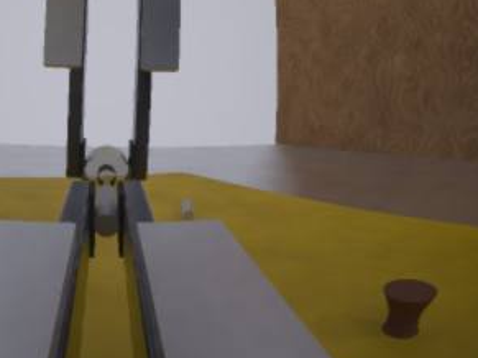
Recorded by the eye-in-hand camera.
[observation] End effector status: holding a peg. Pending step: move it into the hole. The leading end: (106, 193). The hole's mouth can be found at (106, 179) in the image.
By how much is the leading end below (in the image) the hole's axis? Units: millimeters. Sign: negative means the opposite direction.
0
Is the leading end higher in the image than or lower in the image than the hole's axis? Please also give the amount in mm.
0 mm
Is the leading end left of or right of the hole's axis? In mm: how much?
0 mm
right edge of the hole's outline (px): (116, 179)
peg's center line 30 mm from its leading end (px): (106, 222)
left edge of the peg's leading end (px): (96, 193)
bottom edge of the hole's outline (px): (106, 188)
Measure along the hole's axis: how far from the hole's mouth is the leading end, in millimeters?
Can't tell exactly when looking along the axis: probably 9 to 27 mm. A look from the side would settle it.
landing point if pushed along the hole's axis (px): (106, 178)
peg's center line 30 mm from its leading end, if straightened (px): (106, 222)
